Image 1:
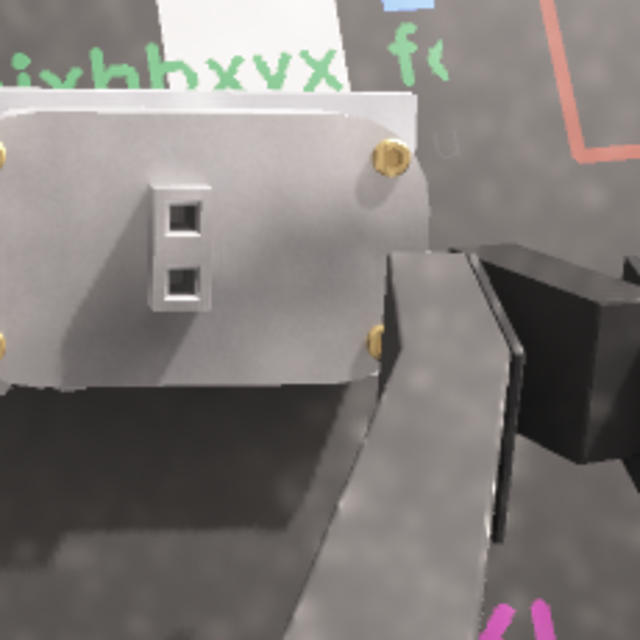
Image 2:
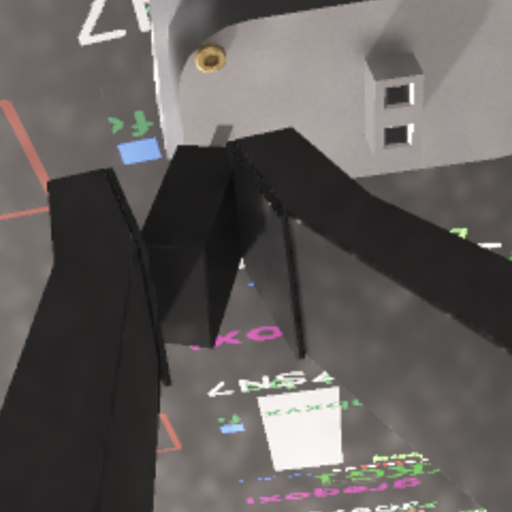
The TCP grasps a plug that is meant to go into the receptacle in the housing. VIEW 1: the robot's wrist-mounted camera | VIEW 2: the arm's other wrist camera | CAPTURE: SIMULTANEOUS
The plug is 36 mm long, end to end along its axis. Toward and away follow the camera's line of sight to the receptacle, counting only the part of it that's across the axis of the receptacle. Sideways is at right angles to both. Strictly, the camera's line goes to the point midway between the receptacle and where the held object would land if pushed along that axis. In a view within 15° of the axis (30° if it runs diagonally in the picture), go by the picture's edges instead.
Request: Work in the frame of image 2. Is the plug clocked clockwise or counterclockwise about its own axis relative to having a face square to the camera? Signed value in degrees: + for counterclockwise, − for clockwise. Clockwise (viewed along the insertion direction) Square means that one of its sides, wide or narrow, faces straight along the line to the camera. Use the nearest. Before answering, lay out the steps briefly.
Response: Across its tip, its midline runs from [219, 153] to [235, 153]
Square to the camera, that would run from [220, 150] to [235, 156]
So it's rolled about 20° counterclockwise
=> 20
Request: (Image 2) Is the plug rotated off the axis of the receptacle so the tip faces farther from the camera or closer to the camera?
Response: Farther
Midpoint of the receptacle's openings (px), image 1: [182, 250]
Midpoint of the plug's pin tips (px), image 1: [417, 293]
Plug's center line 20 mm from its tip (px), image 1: [523, 338]
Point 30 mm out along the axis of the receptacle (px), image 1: [220, 288]
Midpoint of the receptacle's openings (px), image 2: [398, 117]
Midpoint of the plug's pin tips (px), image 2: [227, 153]
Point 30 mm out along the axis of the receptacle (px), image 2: [457, 242]
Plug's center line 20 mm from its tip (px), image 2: [200, 228]
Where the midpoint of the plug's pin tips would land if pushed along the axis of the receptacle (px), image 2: [219, 122]
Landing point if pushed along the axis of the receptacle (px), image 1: [399, 283]
